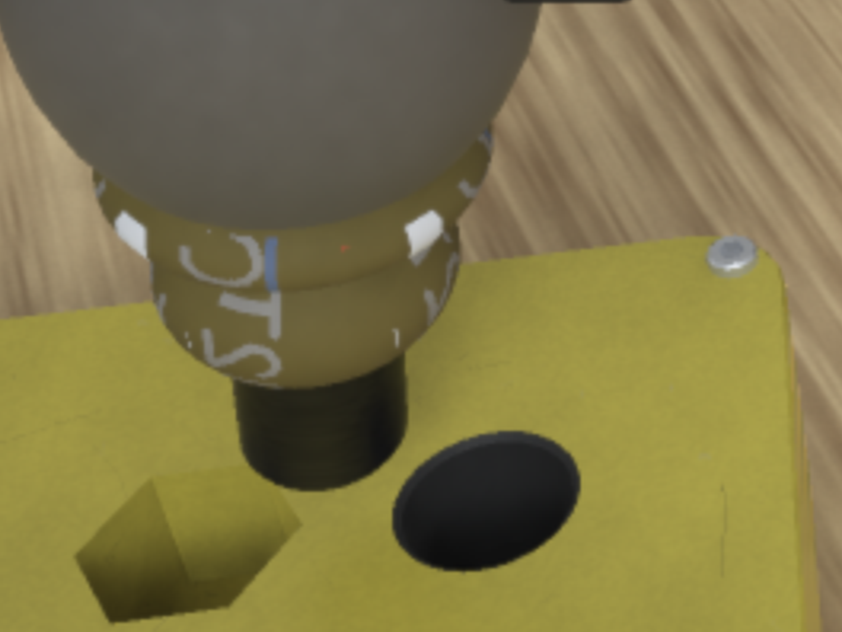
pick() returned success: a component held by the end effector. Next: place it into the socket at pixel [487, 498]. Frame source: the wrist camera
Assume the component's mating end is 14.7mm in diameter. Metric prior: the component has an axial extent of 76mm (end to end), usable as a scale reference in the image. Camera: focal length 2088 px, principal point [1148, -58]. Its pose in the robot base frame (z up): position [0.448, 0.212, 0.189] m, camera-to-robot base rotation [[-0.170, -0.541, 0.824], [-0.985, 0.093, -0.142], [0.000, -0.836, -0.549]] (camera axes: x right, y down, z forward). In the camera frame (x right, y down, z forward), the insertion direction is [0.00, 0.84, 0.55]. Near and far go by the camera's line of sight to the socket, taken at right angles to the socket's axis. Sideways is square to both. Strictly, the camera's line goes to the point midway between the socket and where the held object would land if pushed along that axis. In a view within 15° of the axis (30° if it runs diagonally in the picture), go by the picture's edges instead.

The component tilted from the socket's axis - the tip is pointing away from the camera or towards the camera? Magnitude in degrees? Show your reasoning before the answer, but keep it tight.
If it were straight, the component would be seen about 47° from end-on
It's seen about 40° from end-on
Its back end leans 47 - 40 = 7° towards the camera, so its tip points away from the camera
So: 7° away

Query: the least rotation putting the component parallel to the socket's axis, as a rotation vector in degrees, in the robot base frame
[-9, 5, 0]

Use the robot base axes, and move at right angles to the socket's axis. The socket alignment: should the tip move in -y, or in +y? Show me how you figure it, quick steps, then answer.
Move right ≈ 12.1 mm, along [0.29, -0.96, 0.00]
Move away from the camera ≈ -5.2 mm, along [0.96, 0.29, 0.00]
y: 12.1 × -0.96 + -5.2 × 0.29 = -13.1 mm
So: -y

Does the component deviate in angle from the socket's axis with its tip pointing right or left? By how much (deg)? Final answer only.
7° left

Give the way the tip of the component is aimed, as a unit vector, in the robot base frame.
[0.08, 0.16, -0.98]

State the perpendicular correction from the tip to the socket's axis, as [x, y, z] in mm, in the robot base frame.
[-1.4, -13.1, 0.0]

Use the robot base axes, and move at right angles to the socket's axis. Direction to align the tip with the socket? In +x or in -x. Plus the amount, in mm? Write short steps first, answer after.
Move right ≈ 12.1 mm, along [0.29, -0.96, 0.00]
Move away from the camera ≈ -5.2 mm, along [0.96, 0.29, 0.00]
x: 12.1 × 0.29 + -5.2 × 0.96 = -1.5 mm
So: 1.5 mm -x

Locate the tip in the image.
[325, 431]

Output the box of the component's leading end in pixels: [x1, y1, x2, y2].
[244, 374, 404, 491]

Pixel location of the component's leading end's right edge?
[402, 412]

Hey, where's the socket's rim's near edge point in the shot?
[505, 558]

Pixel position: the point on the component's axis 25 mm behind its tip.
[307, 241]

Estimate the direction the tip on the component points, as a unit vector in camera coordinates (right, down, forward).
[-0.17, 0.79, 0.59]

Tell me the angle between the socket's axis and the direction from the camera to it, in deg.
45

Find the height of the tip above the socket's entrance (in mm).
10.1

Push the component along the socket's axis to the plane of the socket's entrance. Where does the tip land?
[348, 505]

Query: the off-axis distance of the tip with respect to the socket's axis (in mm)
13.2
